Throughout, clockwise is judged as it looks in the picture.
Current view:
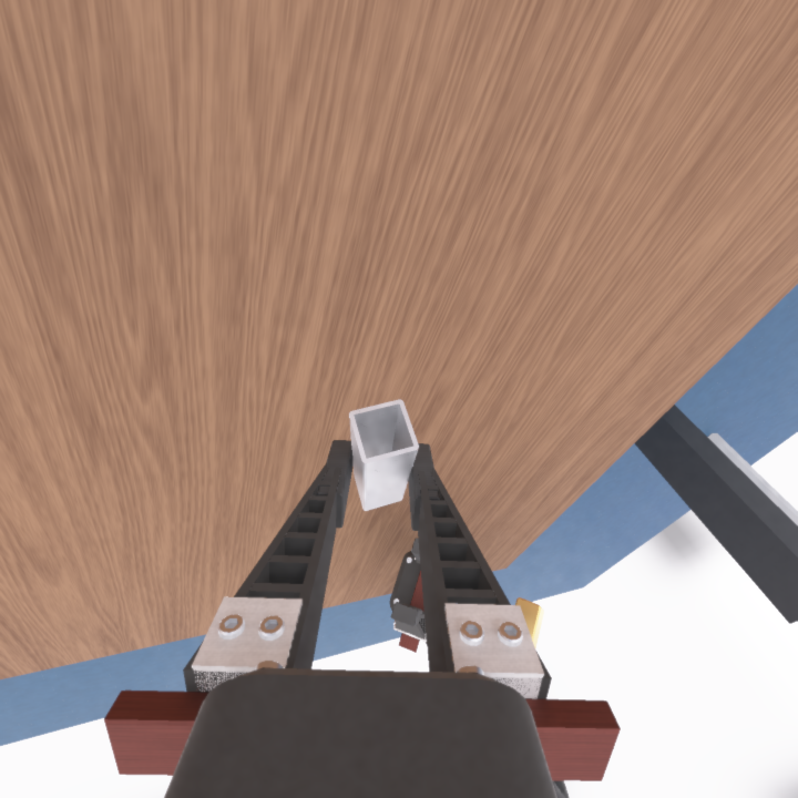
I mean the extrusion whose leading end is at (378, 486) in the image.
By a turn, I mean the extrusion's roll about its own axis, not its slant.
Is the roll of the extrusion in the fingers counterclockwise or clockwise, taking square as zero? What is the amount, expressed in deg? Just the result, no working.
19° counterclockwise
